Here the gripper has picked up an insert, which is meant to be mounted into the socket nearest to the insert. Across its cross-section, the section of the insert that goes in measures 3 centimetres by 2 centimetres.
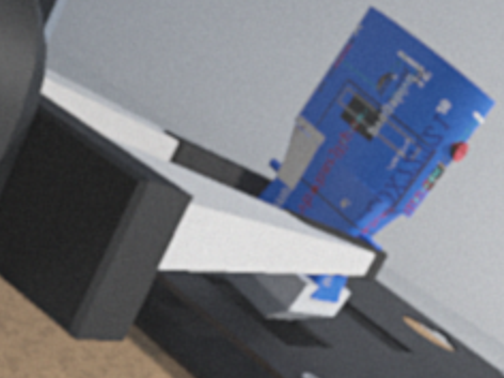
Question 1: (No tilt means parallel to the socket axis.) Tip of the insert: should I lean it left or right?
Right.
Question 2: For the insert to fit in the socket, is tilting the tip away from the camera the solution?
No
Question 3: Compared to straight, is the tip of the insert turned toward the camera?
No
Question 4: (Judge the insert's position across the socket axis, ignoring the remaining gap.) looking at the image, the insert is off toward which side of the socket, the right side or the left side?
the left side
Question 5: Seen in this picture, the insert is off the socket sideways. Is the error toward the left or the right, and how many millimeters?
Toward the left, 4 mm
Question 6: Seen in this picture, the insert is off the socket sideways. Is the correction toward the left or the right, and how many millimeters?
Toward the right, 4 mm
